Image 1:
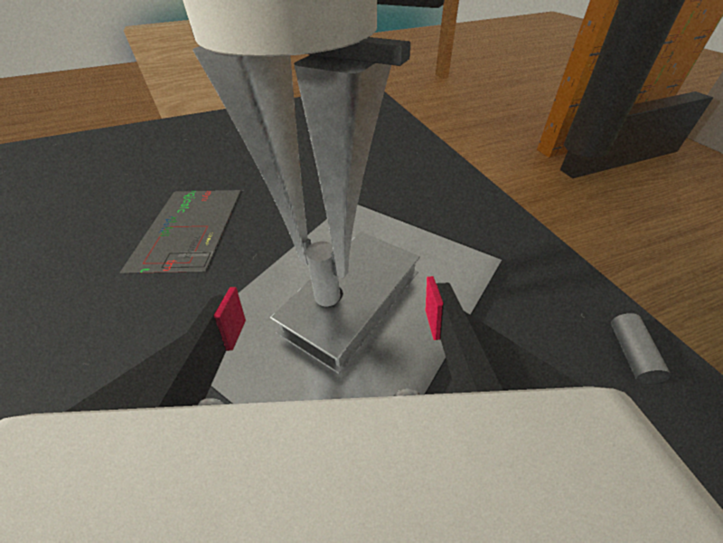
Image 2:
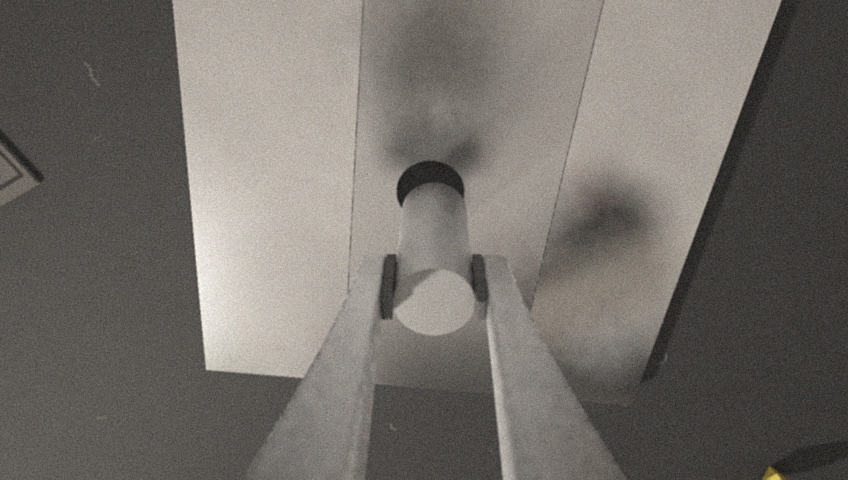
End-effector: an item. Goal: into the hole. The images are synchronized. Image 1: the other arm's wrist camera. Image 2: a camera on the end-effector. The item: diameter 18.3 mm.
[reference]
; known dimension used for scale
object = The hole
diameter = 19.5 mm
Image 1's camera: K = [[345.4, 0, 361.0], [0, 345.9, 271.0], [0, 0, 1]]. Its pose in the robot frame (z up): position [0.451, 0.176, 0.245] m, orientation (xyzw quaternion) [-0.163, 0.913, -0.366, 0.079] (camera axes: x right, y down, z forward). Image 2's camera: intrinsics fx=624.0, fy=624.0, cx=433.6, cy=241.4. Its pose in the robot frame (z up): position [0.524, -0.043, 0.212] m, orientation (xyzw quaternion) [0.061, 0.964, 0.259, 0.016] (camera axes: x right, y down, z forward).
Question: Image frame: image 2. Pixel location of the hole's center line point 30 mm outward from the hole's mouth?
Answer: (429, 245)

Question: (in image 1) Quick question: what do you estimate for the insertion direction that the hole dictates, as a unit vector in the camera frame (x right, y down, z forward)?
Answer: [0.03, 0.69, 0.72]

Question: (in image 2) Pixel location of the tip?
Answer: (434, 211)

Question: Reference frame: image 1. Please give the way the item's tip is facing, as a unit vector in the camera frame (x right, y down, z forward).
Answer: [0.03, 0.69, 0.72]

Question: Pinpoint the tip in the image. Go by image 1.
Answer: (327, 296)

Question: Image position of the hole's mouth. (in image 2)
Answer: (430, 192)

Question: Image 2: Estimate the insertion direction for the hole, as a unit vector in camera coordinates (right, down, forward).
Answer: [0.00, -0.50, 0.87]

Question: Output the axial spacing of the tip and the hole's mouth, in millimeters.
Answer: 3.1

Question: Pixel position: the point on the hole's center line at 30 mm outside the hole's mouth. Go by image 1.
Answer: (325, 265)

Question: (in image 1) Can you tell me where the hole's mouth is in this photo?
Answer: (329, 294)

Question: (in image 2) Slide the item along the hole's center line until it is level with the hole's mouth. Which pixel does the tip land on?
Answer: (434, 206)

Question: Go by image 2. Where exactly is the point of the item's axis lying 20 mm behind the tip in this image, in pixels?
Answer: (434, 247)

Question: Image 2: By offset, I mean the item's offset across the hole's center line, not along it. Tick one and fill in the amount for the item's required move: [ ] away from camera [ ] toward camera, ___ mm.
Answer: Toward camera, 4.6 mm

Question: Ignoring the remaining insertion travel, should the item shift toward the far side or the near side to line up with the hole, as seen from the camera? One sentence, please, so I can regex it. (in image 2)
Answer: It should shift toward the near side.

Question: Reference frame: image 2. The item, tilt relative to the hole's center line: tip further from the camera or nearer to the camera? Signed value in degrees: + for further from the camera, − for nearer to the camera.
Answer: 0

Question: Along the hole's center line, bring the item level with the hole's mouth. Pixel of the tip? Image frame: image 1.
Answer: (327, 298)

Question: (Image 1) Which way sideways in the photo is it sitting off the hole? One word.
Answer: left

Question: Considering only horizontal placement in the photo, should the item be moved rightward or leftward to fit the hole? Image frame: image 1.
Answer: It should be moved rightward.
